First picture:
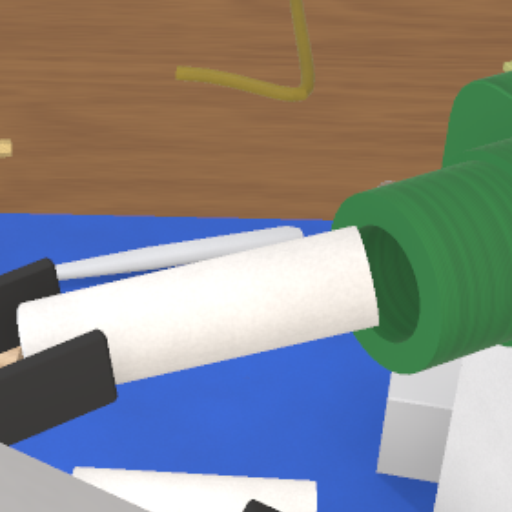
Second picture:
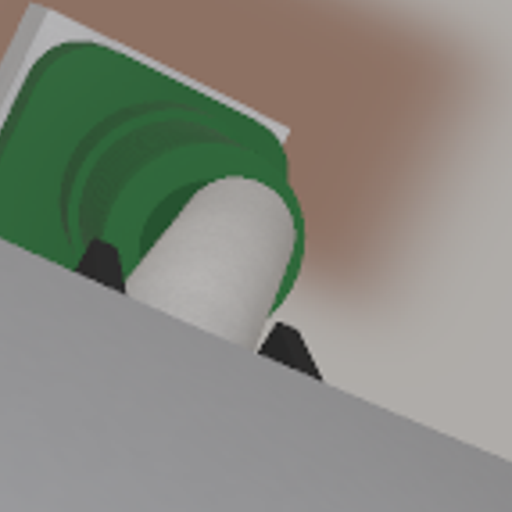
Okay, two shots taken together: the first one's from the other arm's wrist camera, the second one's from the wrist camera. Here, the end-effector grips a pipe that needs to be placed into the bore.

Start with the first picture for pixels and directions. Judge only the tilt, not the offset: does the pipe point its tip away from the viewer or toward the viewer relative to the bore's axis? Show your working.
If it were straight, the pipe would be seen about 59° from end-on
It's seen about 85° from end-on
Its back end leans 85 - 59 = 26° away from the viewer, so its tip points toward the viewer
So: toward

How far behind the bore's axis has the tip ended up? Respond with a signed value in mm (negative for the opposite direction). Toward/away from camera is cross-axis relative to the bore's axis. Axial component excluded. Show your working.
The first picture: tip at (366, 275), bore at (382, 284)
The second picture: tip at (237, 233), bore at (205, 247)
Let g be the gap along the axis, d the offset away from the first picture's camera, and s the offset downward in the first picture
s ≈ -2.4 mm
In the first picture it looks 2.3 mm out along the axis: 0.85 g + 0.52 d = 2.3
In the second picture it looks -5.2 mm across the axis (down is positive): 0.88 d + 0.48 s = -5.2
Solving: g = 5.5 mm, d = -4.6 mm
So: -4.6

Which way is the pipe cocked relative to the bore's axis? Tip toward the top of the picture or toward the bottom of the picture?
down

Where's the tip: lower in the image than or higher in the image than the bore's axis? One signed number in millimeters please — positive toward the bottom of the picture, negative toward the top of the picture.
-2.4
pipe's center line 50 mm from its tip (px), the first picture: (100, 336)
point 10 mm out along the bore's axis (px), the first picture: (337, 298)
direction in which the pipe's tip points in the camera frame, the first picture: [0.97, -0.22, -0.10]
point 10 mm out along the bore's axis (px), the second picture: (222, 264)
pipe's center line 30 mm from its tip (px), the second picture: (202, 295)
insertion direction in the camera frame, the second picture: [-0.11, -0.16, 0.98]
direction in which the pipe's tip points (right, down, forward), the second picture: [0.34, -0.19, 0.92]
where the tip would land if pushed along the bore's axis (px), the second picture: (228, 225)
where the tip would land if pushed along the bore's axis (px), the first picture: (390, 267)

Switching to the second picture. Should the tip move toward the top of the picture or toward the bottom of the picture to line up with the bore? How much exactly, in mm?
down, 3.6 mm

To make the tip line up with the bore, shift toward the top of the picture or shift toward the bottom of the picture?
down

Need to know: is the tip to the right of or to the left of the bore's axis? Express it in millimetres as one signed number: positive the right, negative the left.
3.7

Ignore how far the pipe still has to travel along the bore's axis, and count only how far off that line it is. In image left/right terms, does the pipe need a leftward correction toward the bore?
Yes
